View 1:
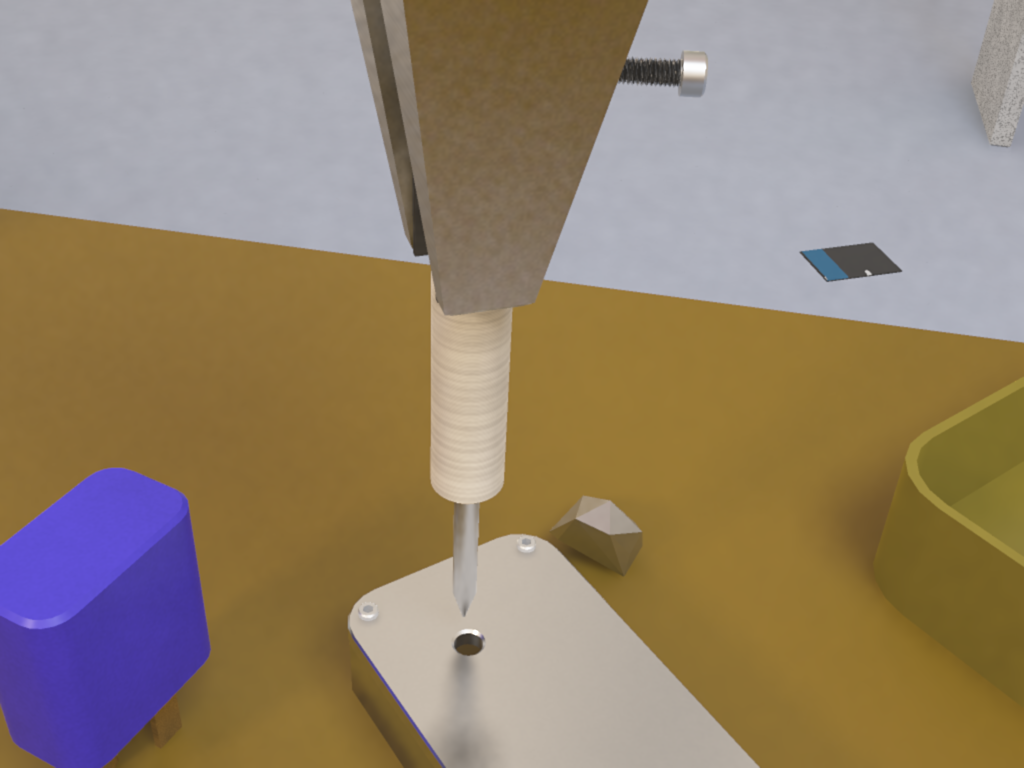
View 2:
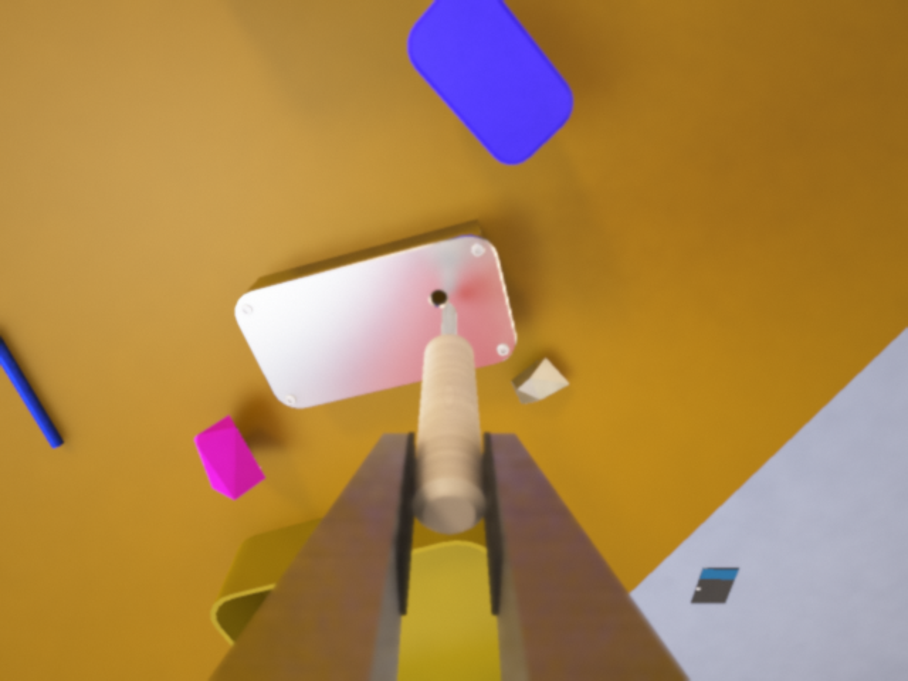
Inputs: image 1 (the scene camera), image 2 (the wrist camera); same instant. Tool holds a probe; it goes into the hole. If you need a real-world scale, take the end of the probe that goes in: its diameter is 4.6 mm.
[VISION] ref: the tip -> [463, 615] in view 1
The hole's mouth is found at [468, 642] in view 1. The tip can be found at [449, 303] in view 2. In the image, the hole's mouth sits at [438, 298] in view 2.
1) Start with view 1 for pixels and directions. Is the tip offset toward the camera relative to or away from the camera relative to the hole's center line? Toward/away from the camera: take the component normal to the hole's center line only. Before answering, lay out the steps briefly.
View 1: tip at [463, 615], hole at [468, 642]
View 2: tip at [449, 303], hole at [438, 298]
Let g be the gap along the axis, d the offset away from view 1's camera, and s the offset to the right in view 1
s ≈ -1.1 mm
In view 1 it looks 5.1 mm out along the axis: 0.66 g + 0.75 d = 5.1
In view 2 it looks 3.4 mm across the axis (right is positive): 0.97 d - 0.25 s = 3.4
Solving: g = 4.1 mm, d = 3.2 mm
=> Away
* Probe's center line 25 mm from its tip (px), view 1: [466, 521]
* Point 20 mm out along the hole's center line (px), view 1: [470, 569]
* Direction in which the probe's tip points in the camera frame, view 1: [-0.04, 0.80, 0.60]
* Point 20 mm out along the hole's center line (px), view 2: [437, 324]
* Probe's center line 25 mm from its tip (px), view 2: [449, 337]
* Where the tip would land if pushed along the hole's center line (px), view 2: [449, 298]
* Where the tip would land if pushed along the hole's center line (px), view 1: [463, 629]
